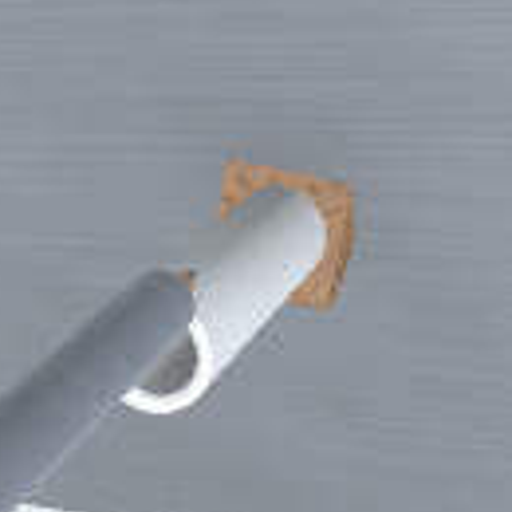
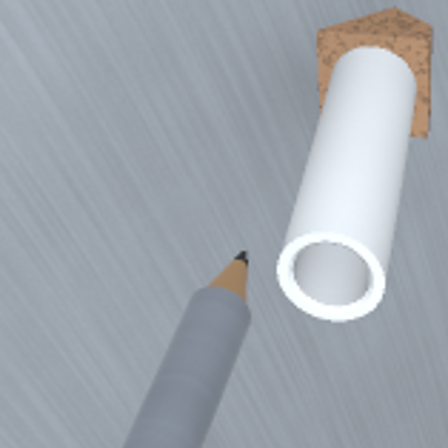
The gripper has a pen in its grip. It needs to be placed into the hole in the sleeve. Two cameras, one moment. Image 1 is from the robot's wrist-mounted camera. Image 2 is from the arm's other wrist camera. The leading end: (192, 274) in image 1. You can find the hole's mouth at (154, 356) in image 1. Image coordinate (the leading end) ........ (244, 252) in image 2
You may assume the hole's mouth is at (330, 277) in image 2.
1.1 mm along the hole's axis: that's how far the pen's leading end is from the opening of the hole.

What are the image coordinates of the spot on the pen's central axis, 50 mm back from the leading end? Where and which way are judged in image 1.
(39, 420)
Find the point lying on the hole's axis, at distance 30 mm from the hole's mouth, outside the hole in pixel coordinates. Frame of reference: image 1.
(60, 448)
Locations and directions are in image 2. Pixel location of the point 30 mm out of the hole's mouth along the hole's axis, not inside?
(290, 438)
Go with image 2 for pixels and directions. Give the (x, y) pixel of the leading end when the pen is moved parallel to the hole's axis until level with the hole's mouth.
(246, 248)
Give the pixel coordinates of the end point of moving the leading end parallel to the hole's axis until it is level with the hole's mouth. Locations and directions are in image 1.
(195, 272)
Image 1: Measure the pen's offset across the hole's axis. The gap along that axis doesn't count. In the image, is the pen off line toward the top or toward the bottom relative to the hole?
Toward the top
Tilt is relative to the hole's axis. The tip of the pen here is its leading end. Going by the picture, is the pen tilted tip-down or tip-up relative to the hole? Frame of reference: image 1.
tip-down
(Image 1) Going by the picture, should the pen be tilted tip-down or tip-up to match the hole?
tip-up
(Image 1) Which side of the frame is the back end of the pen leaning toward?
Right
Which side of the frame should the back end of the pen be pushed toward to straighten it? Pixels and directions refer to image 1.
Left
